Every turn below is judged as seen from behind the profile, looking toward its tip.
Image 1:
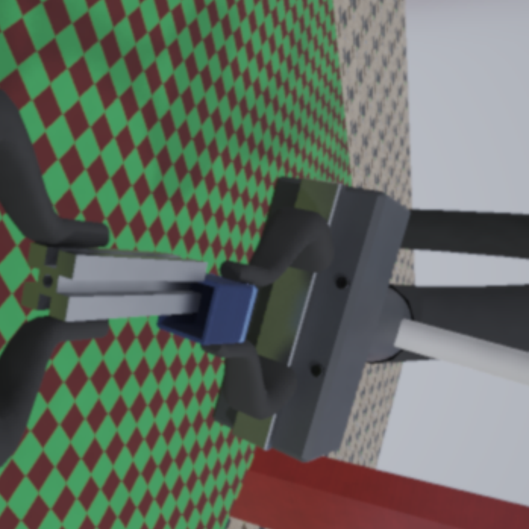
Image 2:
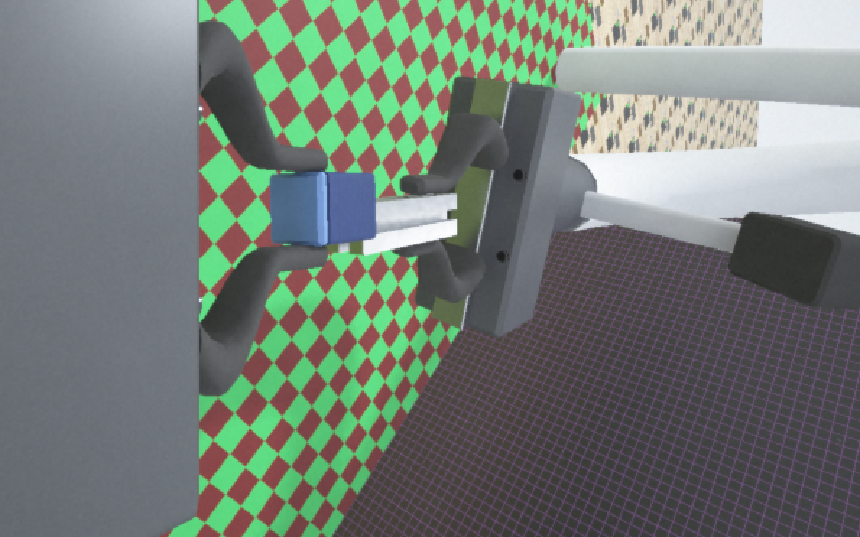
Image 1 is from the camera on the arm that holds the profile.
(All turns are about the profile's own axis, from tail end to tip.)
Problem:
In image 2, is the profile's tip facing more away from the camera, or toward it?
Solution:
Toward
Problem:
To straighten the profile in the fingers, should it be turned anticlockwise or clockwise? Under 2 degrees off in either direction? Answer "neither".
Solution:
Anticlockwise
